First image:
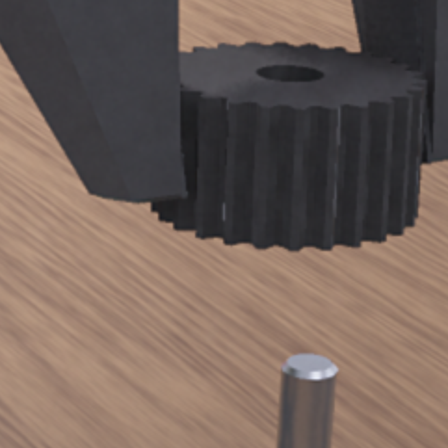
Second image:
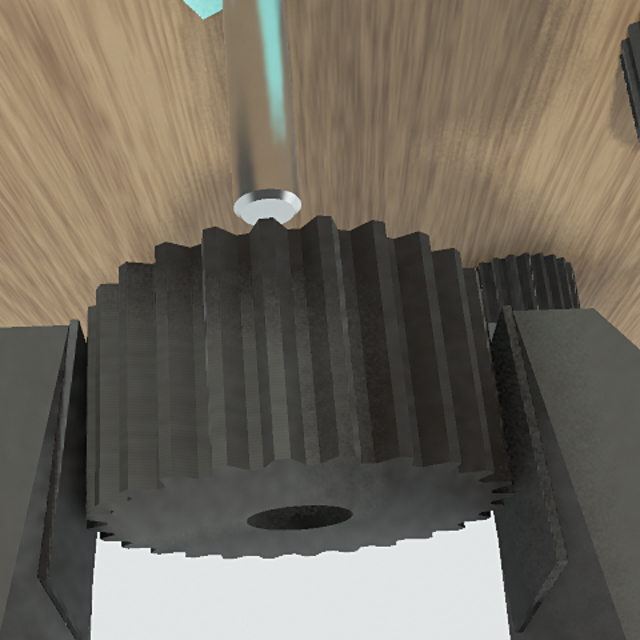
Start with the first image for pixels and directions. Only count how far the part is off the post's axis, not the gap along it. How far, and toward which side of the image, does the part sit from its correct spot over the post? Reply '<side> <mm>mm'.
left 4.9mm
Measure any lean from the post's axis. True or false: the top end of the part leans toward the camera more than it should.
False
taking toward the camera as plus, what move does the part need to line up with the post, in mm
+10.3 mm
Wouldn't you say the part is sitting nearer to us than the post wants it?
No
